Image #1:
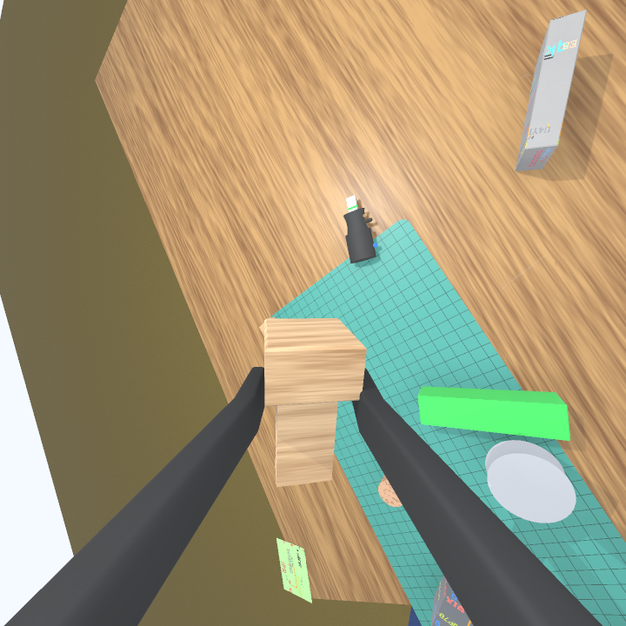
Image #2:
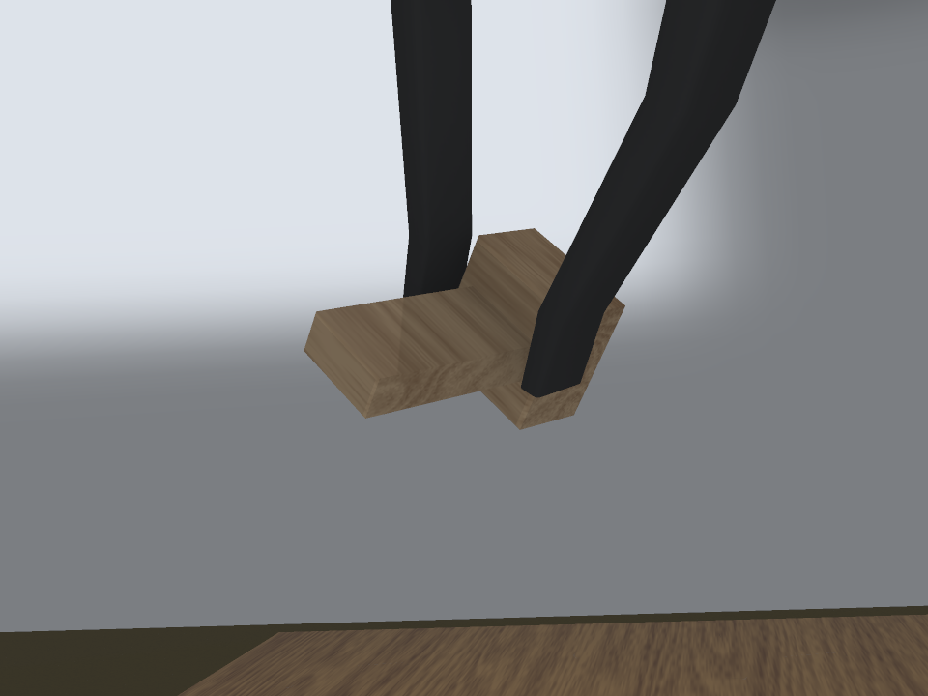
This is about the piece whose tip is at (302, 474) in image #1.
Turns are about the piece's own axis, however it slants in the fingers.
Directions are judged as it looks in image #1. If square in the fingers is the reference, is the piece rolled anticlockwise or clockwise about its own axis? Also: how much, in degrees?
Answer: 10 deg anticlockwise
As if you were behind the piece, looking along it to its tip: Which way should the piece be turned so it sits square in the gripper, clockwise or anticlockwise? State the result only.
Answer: clockwise
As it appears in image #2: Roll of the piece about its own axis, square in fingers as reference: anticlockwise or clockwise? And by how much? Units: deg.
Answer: 10 deg clockwise
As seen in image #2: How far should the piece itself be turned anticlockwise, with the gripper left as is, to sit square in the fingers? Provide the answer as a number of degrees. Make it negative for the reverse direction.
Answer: 10
